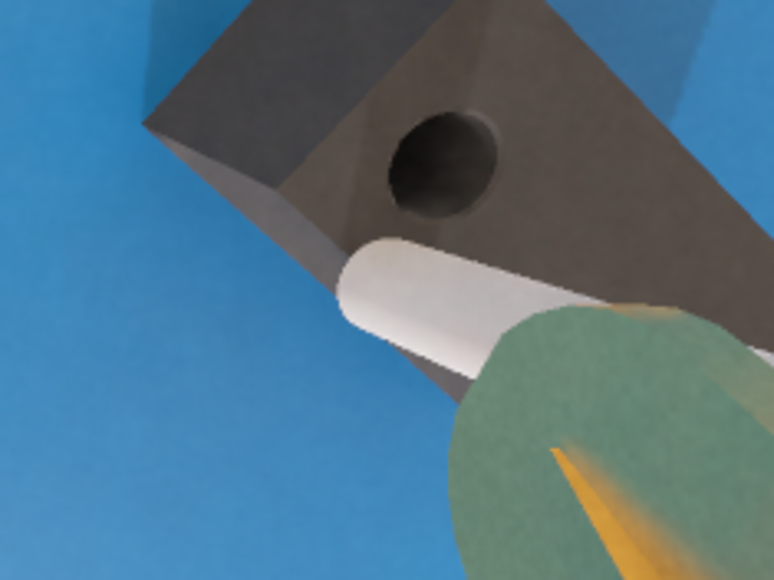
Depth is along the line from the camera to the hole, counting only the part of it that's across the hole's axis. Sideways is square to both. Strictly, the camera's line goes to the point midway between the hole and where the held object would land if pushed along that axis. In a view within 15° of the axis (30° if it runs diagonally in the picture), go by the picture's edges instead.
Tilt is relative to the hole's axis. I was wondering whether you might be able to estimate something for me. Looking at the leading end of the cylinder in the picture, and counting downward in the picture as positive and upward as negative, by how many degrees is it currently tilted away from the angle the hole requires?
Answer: +5°

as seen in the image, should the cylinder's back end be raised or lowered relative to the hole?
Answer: it should be lowered.

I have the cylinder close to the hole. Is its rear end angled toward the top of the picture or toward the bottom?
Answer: Top

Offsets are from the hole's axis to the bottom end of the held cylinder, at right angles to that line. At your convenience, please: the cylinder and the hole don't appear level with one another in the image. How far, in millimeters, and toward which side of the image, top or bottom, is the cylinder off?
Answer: Toward the bottom, 11.3 mm

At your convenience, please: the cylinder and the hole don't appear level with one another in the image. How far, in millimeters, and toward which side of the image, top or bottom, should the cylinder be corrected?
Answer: Toward the top, 11.3 mm
